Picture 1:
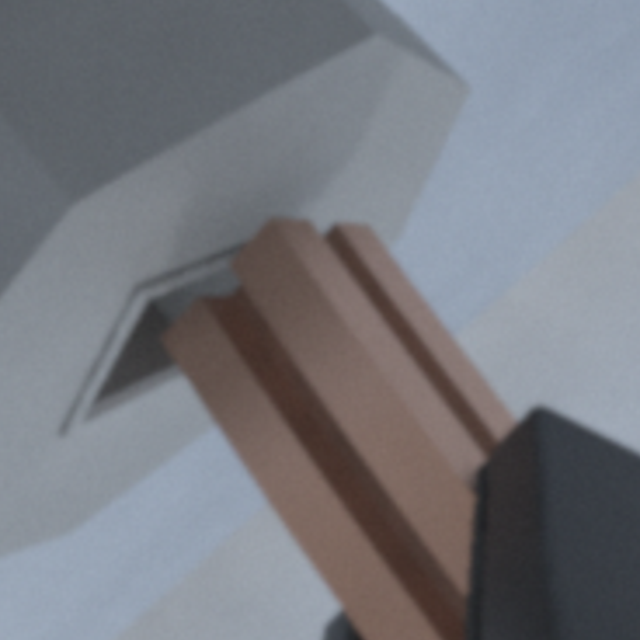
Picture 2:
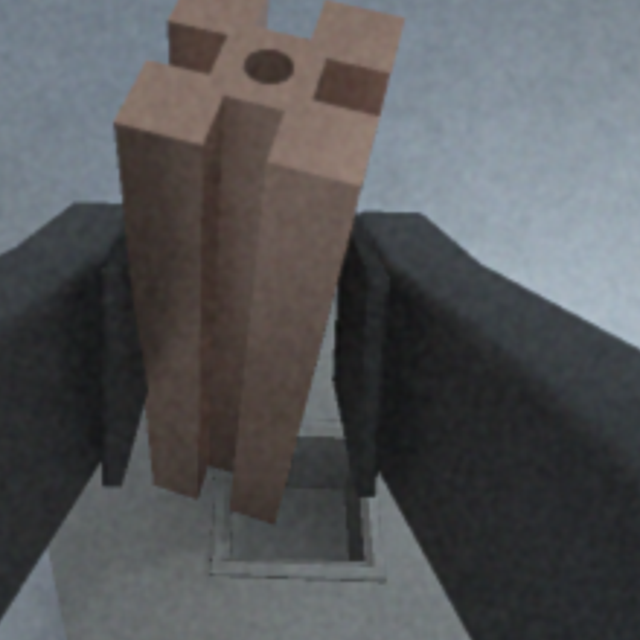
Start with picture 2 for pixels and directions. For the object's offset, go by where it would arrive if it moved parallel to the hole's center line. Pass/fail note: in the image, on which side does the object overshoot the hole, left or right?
Left
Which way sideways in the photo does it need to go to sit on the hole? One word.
right
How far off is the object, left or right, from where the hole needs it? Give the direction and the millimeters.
10.9 mm left
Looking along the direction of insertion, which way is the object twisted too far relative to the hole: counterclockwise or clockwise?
clockwise
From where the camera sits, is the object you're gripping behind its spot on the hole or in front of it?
Behind
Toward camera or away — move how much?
5.3 mm toward the camera.
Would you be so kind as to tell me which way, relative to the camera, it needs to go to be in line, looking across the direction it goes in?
Toward the camera
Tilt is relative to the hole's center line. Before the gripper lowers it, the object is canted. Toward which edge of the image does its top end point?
Right
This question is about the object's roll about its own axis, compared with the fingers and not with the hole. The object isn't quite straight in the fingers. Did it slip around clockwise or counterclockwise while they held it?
It slipped around clockwise, 15 degrees.
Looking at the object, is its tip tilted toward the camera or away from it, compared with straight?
away
